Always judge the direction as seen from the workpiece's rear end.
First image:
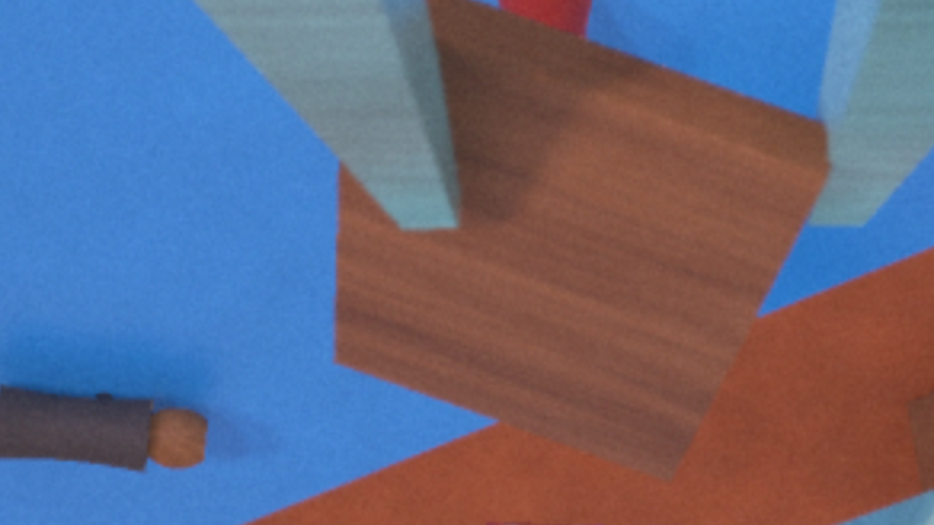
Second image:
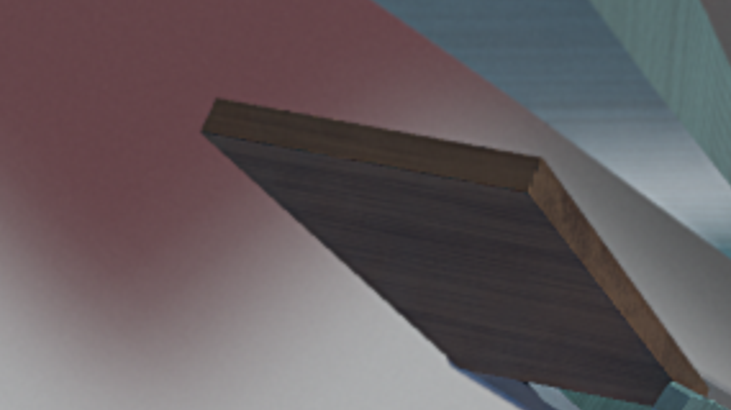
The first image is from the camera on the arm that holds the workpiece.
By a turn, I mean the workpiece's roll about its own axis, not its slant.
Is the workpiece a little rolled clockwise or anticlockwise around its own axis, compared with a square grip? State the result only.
clockwise

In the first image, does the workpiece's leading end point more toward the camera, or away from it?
away
